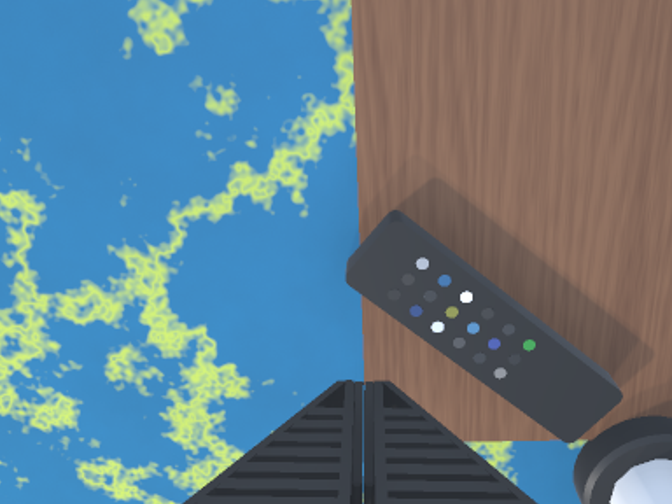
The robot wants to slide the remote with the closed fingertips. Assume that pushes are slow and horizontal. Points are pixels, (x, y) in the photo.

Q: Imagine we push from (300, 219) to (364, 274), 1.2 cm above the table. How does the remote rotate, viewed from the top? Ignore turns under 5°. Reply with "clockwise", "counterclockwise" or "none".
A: none
